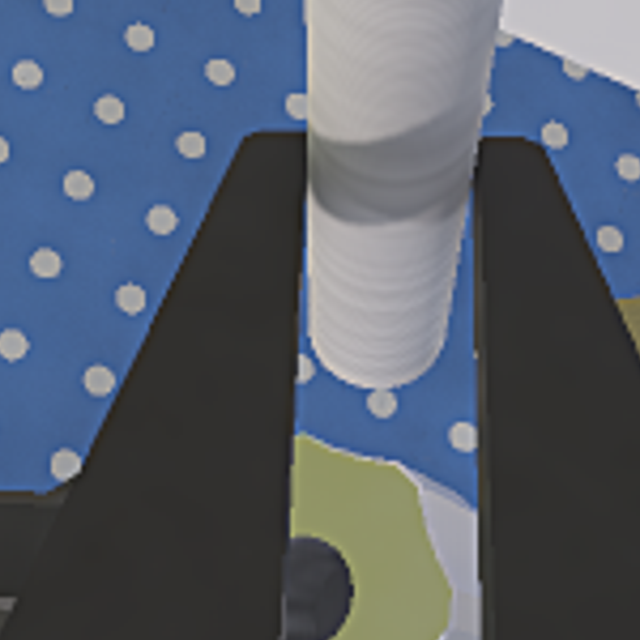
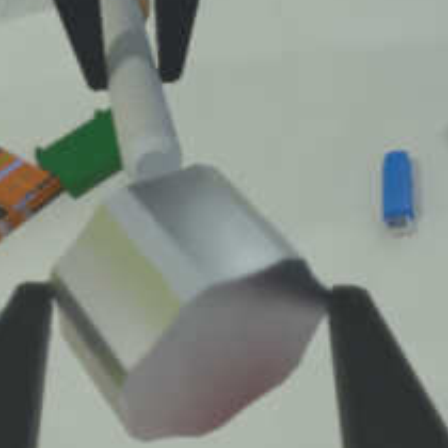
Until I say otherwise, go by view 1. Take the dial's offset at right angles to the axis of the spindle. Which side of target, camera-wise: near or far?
Near.
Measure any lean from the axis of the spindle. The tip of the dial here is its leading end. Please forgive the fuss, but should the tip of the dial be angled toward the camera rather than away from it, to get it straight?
No
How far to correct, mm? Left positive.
-4 mm
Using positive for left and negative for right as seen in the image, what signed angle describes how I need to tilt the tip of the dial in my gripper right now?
-22.6°
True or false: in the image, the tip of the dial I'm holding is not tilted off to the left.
False
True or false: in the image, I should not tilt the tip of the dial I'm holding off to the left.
True
